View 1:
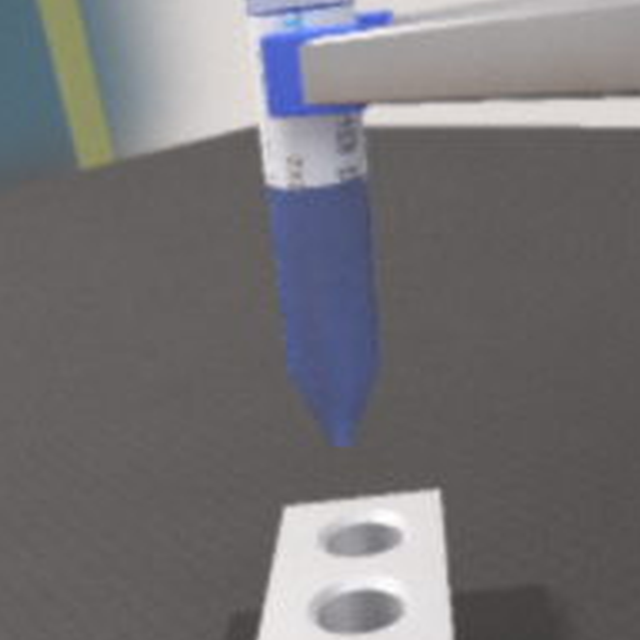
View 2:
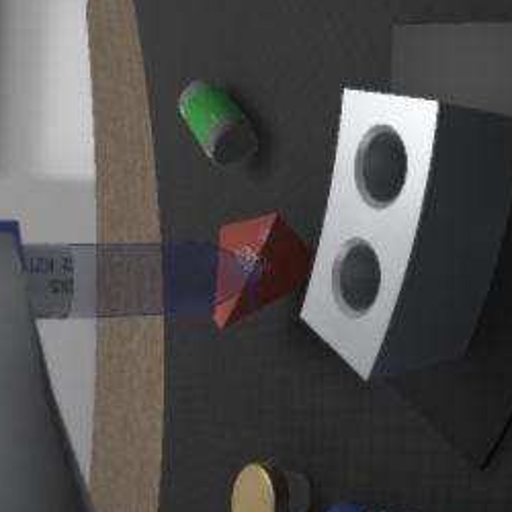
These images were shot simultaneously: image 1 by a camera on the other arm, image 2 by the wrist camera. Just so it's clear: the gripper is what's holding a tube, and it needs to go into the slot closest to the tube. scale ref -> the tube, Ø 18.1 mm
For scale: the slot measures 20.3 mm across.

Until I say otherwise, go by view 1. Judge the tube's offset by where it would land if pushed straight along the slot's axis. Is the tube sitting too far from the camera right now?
Yes
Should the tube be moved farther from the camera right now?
No
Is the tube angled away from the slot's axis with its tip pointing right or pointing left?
left
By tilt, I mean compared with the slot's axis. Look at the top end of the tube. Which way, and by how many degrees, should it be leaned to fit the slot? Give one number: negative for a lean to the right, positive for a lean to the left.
+3°
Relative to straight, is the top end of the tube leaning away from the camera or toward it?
It leans 2 degrees toward the camera.
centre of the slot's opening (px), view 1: (359, 604)
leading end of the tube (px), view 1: (340, 442)
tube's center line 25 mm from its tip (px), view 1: (330, 326)
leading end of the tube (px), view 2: (257, 272)
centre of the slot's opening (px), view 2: (354, 278)
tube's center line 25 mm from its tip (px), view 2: (174, 277)
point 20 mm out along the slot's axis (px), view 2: (304, 281)
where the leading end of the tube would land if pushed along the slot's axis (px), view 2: (359, 267)
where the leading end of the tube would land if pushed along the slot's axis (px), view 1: (363, 595)
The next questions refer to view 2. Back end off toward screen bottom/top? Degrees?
Toward screen bottom, 2°
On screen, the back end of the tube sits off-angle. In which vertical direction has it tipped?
Down
